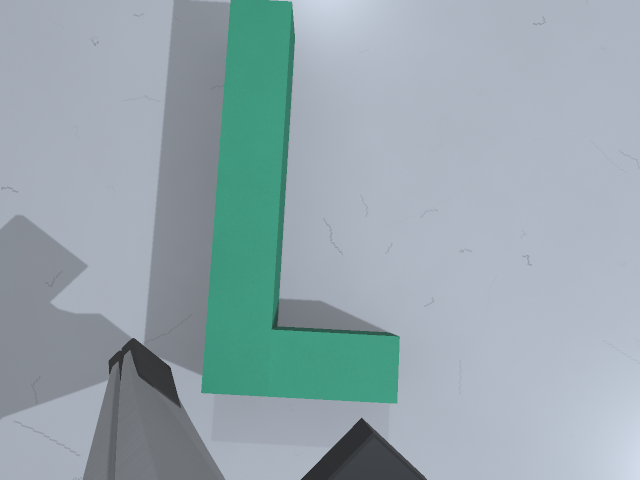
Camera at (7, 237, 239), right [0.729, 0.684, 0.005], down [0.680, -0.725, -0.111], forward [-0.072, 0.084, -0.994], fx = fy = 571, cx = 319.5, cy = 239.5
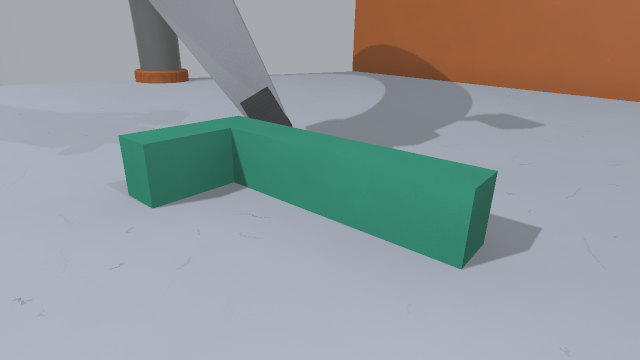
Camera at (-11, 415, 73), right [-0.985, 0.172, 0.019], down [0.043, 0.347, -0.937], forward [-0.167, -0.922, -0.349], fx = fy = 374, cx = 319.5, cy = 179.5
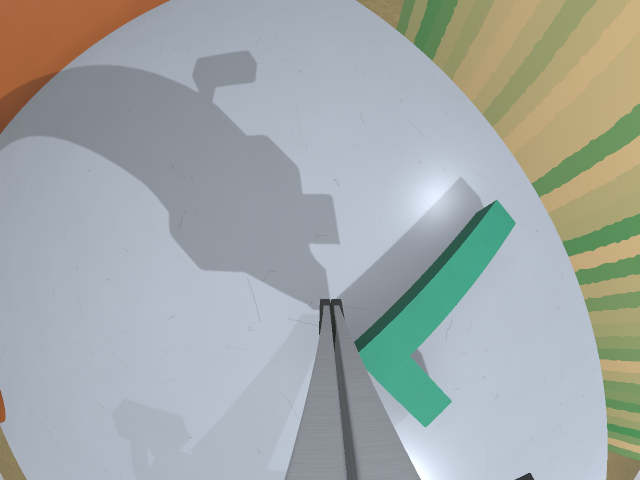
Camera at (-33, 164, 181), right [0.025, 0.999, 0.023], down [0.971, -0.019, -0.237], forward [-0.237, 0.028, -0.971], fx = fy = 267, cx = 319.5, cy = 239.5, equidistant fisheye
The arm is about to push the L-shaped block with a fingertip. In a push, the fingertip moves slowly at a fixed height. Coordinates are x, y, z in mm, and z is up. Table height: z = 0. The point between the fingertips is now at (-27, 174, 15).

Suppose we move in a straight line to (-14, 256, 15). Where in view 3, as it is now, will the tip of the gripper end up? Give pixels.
(451, 323)

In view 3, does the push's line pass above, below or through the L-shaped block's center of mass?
Below it

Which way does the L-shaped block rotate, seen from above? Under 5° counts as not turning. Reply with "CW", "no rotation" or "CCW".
CCW

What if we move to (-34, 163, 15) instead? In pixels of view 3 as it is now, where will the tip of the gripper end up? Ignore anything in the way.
(312, 302)
